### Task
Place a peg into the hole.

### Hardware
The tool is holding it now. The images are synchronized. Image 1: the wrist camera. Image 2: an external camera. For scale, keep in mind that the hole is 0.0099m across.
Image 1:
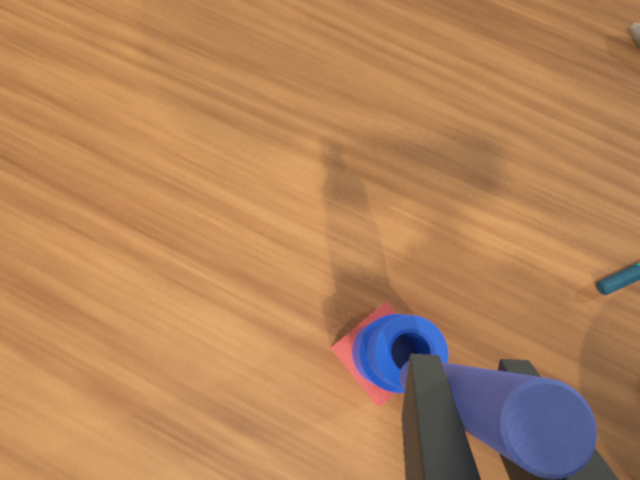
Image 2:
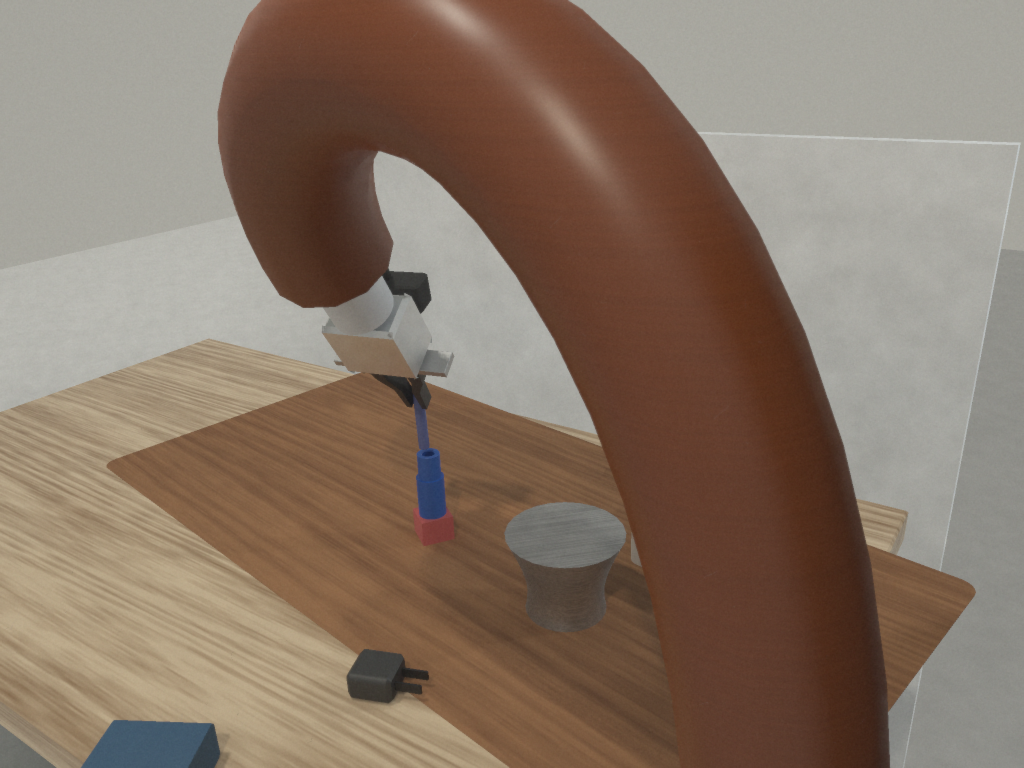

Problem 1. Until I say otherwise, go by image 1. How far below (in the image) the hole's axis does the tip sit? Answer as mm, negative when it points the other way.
5.6

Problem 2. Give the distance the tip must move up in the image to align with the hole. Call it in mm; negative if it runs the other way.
5.6
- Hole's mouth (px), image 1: (411, 352)
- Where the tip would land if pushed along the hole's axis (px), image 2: (425, 456)
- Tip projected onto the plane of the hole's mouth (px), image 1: (411, 376)
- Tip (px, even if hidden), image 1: (417, 377)
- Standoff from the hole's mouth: 7.5 mm
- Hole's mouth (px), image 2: (428, 453)
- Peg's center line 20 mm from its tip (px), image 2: (421, 424)
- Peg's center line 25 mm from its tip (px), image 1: (442, 387)
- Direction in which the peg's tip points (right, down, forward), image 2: [0.06, 0.92, 0.39]

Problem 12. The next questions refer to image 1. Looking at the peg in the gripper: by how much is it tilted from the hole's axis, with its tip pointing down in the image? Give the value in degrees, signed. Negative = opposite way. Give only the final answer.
-1

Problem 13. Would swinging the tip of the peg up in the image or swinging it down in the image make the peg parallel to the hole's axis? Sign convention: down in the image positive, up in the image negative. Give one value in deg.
1

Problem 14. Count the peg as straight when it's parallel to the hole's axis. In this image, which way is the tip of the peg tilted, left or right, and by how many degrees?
Right, 2 degrees

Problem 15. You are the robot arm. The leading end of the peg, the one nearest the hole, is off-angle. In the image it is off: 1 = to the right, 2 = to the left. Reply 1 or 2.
1
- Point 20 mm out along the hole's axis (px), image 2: (426, 430)
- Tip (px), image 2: (424, 447)

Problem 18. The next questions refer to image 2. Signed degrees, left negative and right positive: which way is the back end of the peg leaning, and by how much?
-2°

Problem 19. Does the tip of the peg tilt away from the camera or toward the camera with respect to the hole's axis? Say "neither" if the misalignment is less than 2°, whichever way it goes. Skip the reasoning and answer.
neither
